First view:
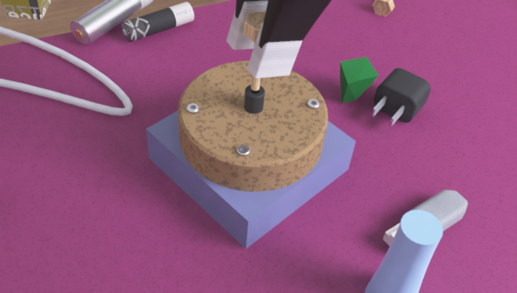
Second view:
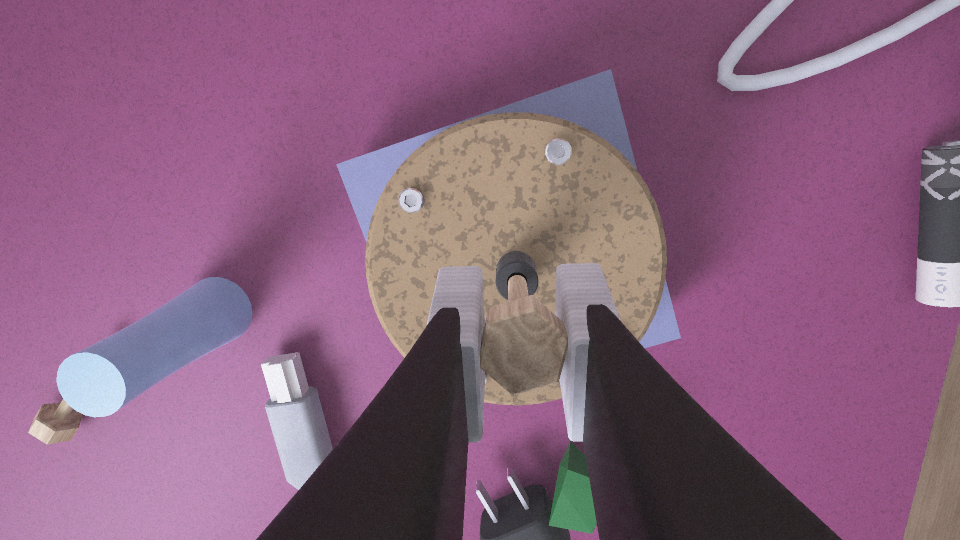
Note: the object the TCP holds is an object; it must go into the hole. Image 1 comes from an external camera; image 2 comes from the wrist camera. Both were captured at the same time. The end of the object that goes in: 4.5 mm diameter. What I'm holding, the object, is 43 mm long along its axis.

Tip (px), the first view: (255, 88)
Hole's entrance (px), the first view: (254, 90)
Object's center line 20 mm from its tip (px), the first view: (257, 58)
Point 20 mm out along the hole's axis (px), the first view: (257, 60)
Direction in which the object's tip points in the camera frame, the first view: [-0.06, 0.67, 0.74]
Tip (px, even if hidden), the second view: (517, 283)
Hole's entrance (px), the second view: (517, 282)
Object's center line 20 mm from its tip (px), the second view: (519, 309)
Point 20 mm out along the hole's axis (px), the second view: (519, 307)
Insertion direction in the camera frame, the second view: [0.04, -0.24, 0.97]
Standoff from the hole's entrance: 1 mm
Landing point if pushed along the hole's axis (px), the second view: (517, 282)
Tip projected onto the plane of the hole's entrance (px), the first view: (254, 90)
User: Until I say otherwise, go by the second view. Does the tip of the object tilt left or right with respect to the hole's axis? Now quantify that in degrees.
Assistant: 0°
